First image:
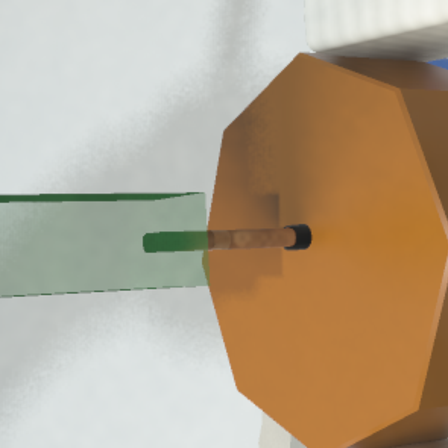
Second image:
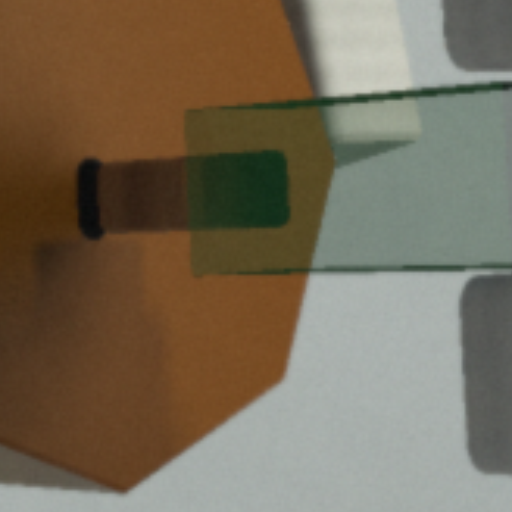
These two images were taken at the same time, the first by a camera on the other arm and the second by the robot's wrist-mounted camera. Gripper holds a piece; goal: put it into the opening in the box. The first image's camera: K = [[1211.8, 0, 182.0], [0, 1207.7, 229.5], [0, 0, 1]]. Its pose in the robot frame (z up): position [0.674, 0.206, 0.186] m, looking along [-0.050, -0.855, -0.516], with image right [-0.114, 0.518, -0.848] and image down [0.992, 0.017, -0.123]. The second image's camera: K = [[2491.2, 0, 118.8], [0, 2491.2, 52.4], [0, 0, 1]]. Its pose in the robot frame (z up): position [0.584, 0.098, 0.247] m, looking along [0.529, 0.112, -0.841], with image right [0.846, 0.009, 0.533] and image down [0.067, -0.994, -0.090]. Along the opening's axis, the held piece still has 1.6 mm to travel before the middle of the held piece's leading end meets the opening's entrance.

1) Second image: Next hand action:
It's lined up and straight, so guide it straight in.
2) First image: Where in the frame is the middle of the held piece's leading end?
x=283, y=237
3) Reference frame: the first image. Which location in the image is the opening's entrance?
x=296, y=237
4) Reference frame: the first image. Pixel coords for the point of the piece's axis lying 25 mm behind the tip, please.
x=59, y=245
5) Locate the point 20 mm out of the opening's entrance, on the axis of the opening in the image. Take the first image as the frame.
x=123, y=243
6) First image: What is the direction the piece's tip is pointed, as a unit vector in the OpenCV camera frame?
[0.86, -0.02, 0.52]
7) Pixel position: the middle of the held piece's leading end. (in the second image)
x=109, y=197
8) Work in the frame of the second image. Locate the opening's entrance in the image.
x=92, y=198
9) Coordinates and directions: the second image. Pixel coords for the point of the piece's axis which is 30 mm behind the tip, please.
x=471, y=178
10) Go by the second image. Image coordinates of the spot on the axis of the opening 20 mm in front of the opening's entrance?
x=317, y=186
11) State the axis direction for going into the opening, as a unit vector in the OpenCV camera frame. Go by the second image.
[-0.65, 0.08, 0.75]
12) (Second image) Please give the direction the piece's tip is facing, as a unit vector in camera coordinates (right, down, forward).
[-0.65, 0.08, 0.75]
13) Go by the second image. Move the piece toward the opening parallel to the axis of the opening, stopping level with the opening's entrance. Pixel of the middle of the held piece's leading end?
x=92, y=198
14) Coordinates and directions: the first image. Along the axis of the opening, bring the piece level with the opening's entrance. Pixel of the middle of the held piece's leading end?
x=296, y=237
